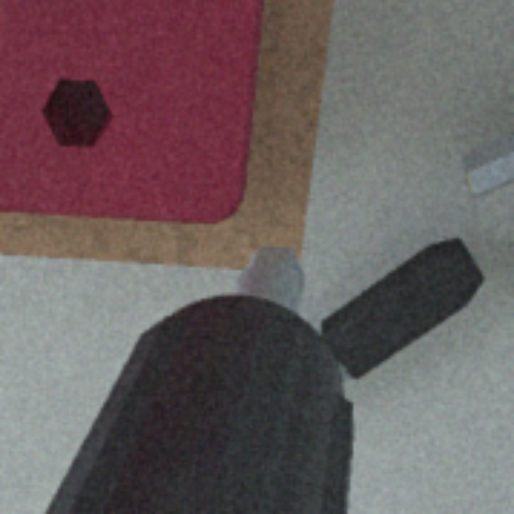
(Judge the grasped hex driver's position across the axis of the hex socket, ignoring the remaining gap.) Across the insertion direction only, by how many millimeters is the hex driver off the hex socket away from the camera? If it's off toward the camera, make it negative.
+19.9 mm
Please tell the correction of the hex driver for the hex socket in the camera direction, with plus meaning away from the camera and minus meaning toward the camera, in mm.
-19.9 mm
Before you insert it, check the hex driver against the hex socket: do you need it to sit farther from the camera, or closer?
Closer
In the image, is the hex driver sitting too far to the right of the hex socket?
Yes
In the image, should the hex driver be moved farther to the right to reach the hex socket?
No
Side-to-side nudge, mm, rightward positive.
-29.9 mm
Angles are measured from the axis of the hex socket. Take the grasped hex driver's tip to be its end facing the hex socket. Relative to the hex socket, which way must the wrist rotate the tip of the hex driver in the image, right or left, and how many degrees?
Left, 8 degrees
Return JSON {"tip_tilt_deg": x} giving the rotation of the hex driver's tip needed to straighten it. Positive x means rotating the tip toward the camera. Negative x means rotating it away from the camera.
{"tip_tilt_deg": 3}
